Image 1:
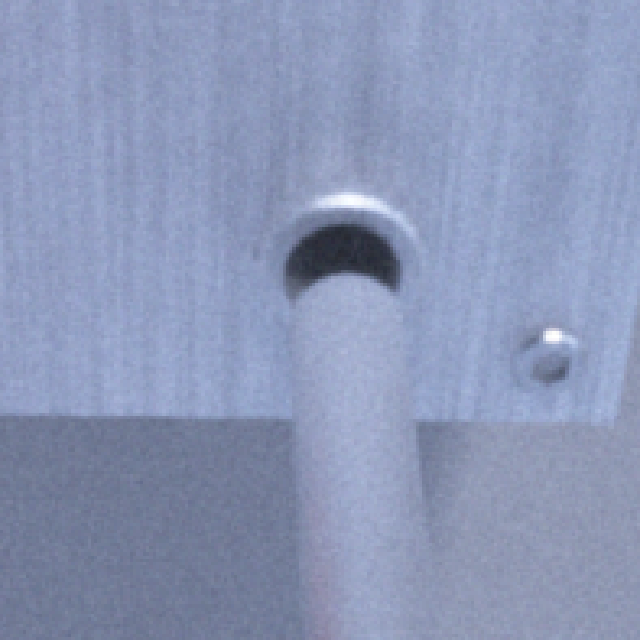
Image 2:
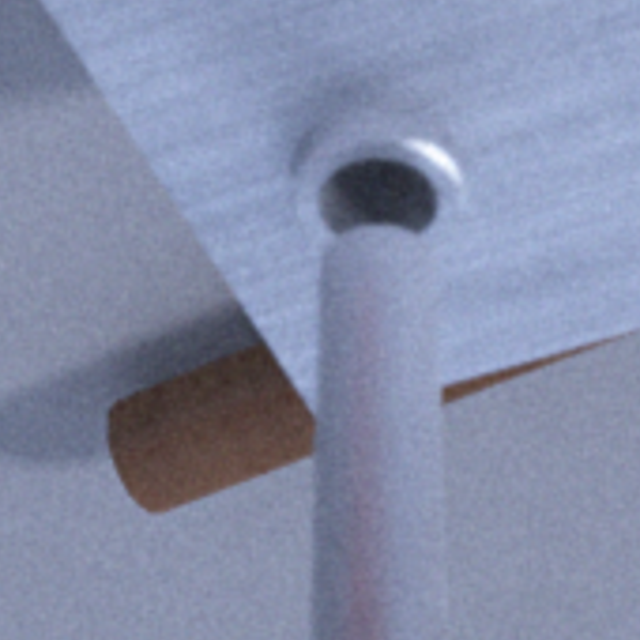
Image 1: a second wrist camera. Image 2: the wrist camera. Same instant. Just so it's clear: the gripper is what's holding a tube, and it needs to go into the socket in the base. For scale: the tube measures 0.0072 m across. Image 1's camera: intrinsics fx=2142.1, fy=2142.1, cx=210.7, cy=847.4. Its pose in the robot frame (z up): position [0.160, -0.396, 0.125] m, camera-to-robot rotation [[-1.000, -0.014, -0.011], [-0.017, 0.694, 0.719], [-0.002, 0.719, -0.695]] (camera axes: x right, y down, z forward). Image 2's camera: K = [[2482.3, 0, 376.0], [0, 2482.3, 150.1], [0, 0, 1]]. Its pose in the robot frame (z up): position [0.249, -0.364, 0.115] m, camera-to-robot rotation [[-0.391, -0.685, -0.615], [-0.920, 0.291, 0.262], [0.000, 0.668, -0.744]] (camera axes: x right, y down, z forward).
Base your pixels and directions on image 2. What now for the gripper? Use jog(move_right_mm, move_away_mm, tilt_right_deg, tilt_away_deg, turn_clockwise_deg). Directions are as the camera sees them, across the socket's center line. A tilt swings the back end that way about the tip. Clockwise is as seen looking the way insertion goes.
jog(0.0, 0.0, 0, 0, 0)
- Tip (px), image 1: (345, 325)
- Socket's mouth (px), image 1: (341, 276)
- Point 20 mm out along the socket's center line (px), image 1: (355, 459)
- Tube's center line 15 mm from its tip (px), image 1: (356, 466)
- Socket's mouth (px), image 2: (378, 203)
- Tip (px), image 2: (378, 267)
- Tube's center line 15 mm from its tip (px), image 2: (378, 454)
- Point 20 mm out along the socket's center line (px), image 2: (378, 444)
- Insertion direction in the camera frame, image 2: [0.00, -0.67, 0.74]
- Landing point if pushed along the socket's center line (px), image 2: (378, 203)
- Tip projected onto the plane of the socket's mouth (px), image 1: (341, 276)
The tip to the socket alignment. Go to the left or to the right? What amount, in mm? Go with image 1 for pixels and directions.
0 mm
